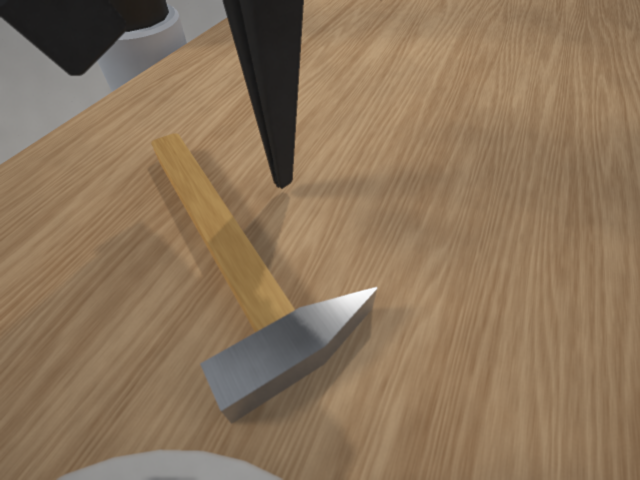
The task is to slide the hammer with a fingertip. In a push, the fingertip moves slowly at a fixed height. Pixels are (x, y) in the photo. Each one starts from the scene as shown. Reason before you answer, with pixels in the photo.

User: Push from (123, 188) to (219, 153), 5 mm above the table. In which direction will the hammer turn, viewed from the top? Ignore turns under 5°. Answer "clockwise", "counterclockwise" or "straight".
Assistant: Center of mass: (275, 332)
Looking along the push, its line passes 135 mm left of the center of mass.
Pushing on the left turns it clockwise.
Answer: clockwise

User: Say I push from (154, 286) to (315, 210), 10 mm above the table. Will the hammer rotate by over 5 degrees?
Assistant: Center of mass: (275, 332)
Looking along the push, its line passes 52 mm left of the center of mass.
Pushing on the left turns it clockwise.
Answer: Yes

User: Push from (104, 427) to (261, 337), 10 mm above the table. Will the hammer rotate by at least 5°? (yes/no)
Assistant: Center of mass: (275, 332)
Looking along the push, its line passes 1 mm left of the center of mass.
That leaves almost no lever to turn it.
Answer: no
